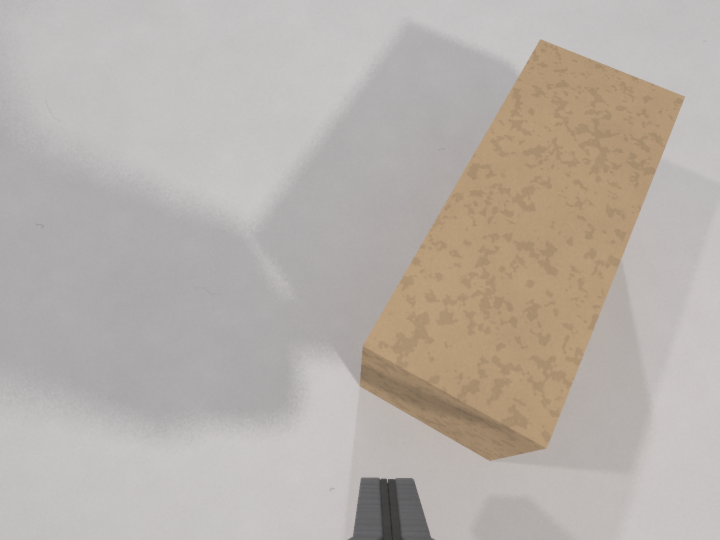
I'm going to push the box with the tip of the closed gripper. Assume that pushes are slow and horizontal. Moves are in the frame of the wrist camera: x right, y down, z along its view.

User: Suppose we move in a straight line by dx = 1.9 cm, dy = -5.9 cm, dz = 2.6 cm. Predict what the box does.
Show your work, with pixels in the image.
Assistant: The push goes from (386, 502) to (438, 294).
In the image, it goes mostly up.
The center of mass is at (515, 247). Projected to the push's height, it's at (536, 216).
The push's line passes left of the center of mass.
Pushing up, left of the center of mass, turns it clockwise.
Answer: It slides, and turns clockwise by about 10° (seen from above).

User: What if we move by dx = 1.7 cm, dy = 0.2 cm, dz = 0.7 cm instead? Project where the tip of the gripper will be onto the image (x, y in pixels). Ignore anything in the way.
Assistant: (442, 499)

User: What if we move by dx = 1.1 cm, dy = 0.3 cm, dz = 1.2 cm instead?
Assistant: (418, 493)
